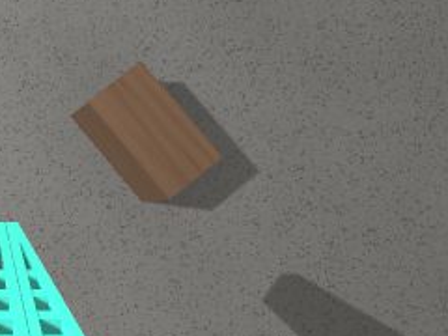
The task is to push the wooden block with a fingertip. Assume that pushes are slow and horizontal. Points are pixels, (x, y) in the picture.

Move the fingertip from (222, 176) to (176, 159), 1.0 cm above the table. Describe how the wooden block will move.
It slides along with almost no turn.
